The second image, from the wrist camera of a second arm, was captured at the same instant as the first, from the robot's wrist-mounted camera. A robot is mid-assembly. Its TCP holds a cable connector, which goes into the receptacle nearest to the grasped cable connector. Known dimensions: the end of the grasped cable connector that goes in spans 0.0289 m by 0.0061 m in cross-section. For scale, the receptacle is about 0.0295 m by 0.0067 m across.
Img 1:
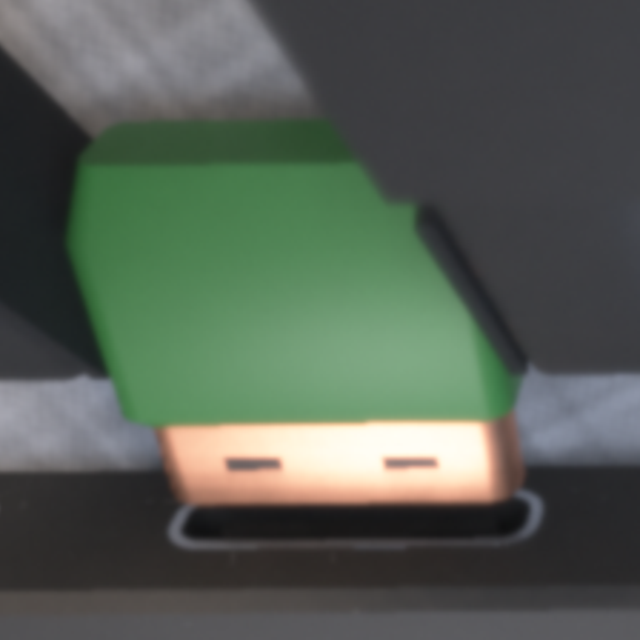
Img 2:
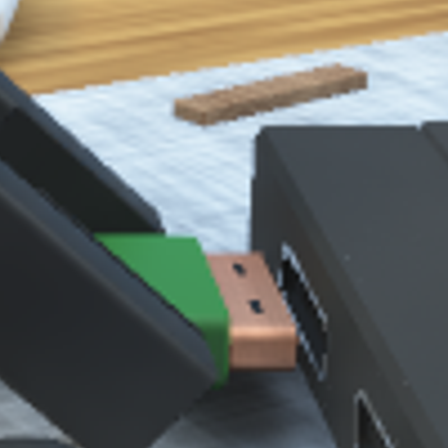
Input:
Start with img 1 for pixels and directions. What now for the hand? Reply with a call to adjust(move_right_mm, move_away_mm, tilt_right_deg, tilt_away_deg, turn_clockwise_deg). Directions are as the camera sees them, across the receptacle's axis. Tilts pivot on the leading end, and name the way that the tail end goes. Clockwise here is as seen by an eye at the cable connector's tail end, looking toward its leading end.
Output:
adjust(-0.1, 0.0, 0, 1, 0)
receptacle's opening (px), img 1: (357, 518)
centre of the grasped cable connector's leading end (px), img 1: (351, 484)
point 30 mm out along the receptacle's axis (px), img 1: (278, 181)
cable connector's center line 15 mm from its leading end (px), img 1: (312, 324)
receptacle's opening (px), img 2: (303, 309)
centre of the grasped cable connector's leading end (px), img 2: (277, 310)
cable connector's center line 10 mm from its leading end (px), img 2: (200, 309)
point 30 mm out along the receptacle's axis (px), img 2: (72, 311)
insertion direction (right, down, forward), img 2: [0.99, -0.01, 0.10]
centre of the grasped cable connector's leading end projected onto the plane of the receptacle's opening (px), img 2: (303, 309)
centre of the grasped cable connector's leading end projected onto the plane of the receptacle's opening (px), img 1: (358, 518)
